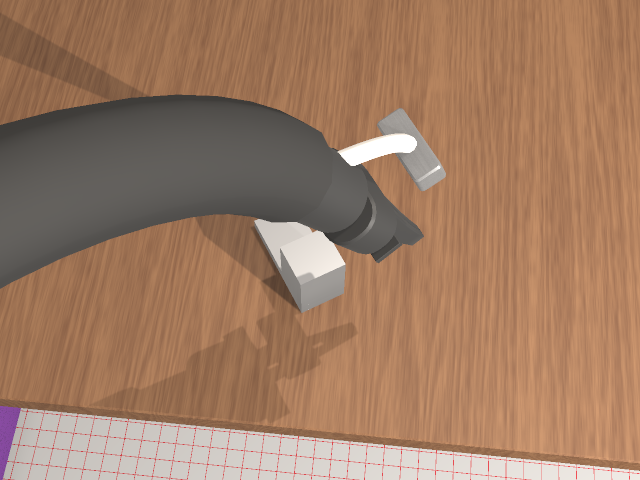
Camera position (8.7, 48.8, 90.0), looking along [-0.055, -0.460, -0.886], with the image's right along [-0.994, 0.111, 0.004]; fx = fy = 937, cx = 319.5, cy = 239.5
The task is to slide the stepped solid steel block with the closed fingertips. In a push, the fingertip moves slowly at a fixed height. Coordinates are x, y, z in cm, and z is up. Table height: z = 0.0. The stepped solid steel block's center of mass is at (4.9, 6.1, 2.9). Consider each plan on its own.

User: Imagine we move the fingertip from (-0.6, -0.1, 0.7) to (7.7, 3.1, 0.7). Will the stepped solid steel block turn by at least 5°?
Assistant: Yes

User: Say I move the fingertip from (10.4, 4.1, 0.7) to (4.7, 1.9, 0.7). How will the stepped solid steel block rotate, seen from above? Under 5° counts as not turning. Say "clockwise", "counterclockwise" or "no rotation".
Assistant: clockwise

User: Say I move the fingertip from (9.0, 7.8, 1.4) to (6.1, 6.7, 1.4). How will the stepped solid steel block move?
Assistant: It slides along with almost no turn.
